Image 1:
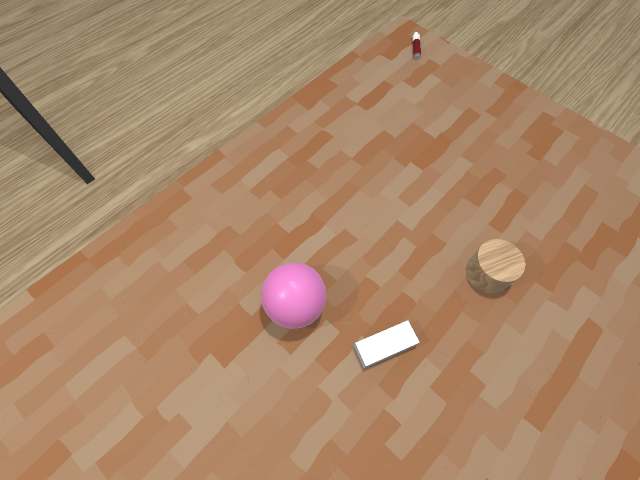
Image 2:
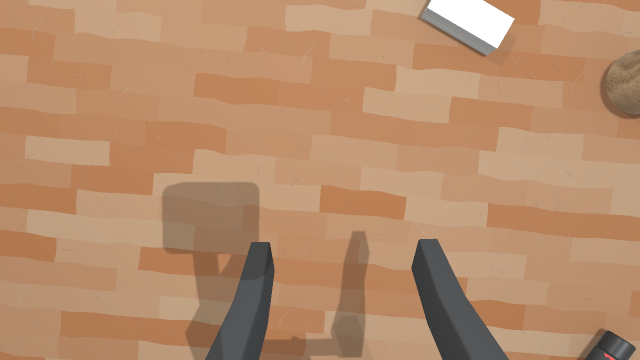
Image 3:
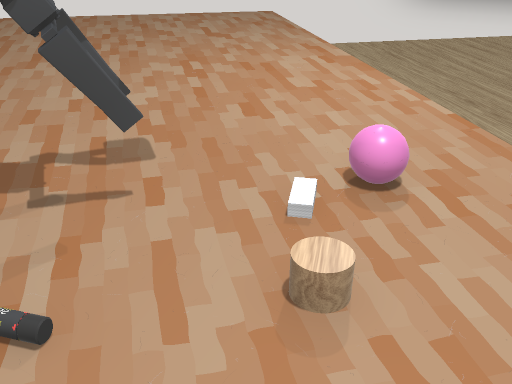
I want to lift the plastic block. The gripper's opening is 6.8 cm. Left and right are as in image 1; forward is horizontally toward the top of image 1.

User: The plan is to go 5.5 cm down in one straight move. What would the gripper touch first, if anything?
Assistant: Nothing
